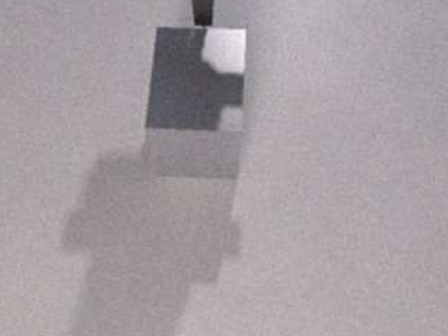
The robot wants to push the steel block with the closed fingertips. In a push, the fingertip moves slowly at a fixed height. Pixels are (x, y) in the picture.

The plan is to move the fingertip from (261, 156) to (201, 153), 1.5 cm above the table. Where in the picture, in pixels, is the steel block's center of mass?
(198, 105)

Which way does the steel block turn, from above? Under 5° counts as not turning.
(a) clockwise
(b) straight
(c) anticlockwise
a
